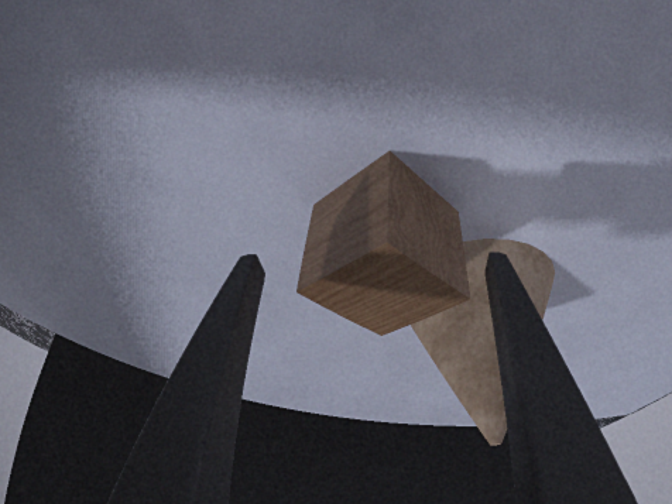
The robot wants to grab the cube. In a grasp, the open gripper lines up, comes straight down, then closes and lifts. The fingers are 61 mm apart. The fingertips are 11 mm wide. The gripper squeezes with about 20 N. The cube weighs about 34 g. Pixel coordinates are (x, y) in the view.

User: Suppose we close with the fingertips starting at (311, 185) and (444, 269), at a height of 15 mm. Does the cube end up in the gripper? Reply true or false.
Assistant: true
